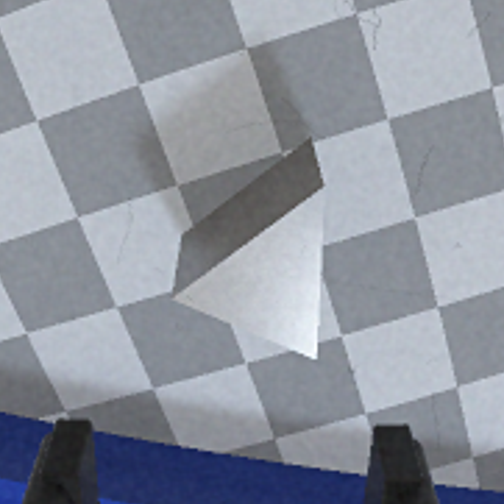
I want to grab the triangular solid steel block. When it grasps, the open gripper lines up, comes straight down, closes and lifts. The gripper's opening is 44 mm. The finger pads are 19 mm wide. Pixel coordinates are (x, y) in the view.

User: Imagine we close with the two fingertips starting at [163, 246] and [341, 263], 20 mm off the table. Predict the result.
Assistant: It's held firmly, and lifts cleanly.
